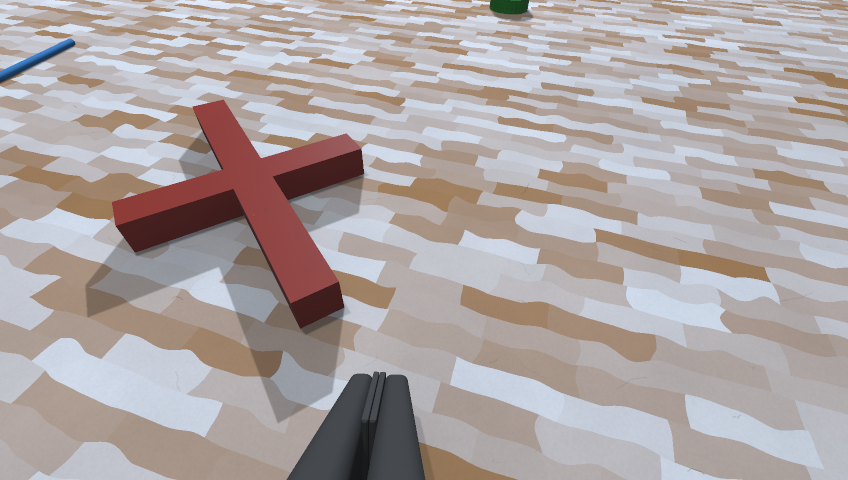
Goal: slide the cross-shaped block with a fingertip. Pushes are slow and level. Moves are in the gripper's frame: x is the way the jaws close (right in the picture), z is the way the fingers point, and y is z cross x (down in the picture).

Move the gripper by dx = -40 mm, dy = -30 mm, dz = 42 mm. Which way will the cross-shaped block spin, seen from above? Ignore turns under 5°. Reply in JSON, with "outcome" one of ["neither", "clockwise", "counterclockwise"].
{"outcome": "neither"}

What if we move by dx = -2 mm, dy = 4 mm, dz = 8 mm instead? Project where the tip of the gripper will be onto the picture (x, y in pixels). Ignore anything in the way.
(376, 400)

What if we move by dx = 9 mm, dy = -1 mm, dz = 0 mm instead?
(414, 400)
